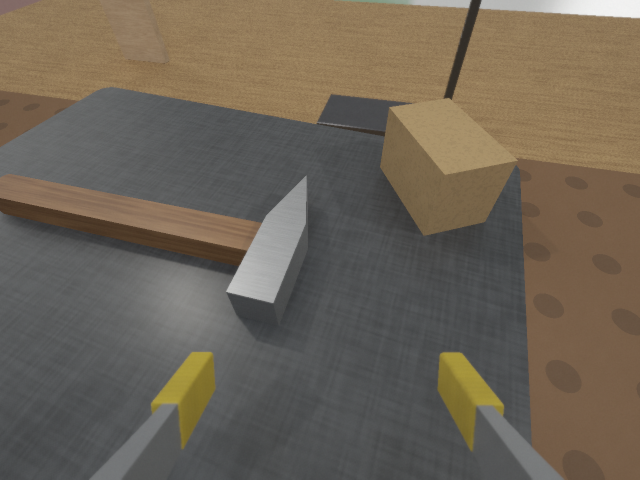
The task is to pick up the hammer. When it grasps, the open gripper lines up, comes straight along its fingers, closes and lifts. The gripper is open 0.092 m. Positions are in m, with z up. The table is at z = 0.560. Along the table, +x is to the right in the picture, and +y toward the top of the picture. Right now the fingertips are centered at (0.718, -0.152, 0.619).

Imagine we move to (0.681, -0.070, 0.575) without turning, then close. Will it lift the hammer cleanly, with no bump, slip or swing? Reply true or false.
true

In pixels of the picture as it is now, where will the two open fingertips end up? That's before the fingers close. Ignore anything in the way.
(202, 270) and (338, 270)
